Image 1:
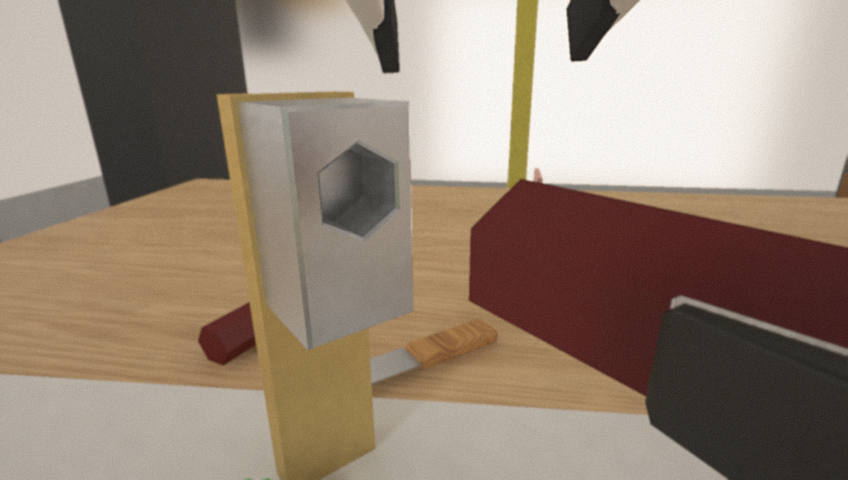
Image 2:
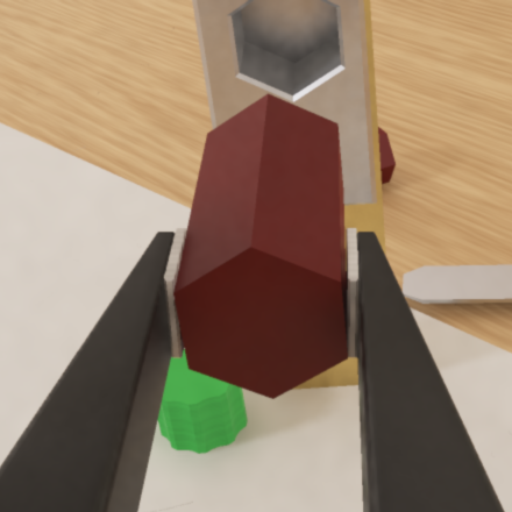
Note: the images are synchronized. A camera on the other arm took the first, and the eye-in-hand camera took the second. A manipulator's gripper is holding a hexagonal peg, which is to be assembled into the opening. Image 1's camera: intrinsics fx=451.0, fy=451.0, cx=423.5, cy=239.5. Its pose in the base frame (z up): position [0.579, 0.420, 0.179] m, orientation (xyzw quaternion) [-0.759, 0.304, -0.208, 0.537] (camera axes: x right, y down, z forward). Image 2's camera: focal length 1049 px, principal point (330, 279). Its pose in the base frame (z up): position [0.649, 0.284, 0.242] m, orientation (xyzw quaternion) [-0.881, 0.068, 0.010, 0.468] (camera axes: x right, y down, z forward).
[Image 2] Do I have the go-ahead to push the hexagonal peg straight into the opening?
Yes. It's lined up and straight, so push it straight in.
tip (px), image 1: (516, 250)
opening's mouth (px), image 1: (361, 192)
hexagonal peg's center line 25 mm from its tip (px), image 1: (633, 293)
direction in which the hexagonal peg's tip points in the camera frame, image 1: [-0.60, -0.26, 0.75]
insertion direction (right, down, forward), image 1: [-0.60, -0.26, 0.75]
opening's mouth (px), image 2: (286, 42)
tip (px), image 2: (276, 162)
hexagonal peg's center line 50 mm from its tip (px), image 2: (263, 310)
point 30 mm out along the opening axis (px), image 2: (282, 92)
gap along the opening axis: 63 mm
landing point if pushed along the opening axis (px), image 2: (286, 42)
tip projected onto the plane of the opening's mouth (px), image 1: (361, 192)
